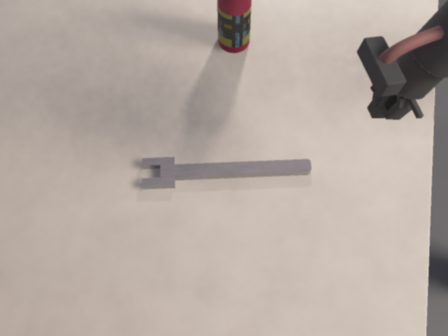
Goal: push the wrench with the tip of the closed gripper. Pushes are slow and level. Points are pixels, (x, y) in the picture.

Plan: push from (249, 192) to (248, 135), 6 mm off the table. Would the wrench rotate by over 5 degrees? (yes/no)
yes

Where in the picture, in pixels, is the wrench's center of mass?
(219, 170)

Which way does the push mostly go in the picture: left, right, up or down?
up
